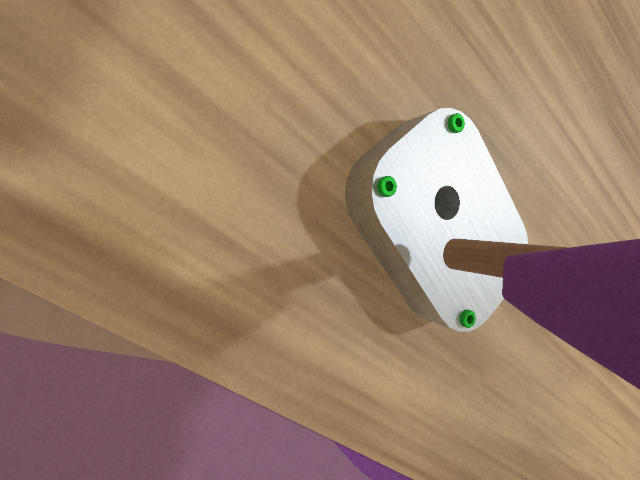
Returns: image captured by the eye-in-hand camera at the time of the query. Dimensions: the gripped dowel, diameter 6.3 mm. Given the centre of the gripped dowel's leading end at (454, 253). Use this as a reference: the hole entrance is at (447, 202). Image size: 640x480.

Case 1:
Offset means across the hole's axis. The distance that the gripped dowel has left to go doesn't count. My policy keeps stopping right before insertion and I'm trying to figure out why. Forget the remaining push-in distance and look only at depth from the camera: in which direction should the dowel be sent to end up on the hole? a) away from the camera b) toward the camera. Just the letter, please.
a

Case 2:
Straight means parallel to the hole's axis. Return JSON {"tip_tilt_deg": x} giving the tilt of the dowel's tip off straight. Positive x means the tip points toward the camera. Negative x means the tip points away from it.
{"tip_tilt_deg": 3}

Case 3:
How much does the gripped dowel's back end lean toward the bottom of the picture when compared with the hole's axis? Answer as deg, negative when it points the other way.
1

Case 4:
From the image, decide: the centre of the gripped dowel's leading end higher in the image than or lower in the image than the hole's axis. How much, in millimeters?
10.8 mm lower
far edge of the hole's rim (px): (459, 203)
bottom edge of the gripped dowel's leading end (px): (453, 269)
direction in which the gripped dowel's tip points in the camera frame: [-0.48, -0.07, 0.87]
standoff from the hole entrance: 7.4 mm
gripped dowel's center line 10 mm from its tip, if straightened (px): (497, 258)
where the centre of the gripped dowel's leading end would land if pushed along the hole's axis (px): (428, 251)
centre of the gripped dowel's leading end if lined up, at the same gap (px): (474, 201)
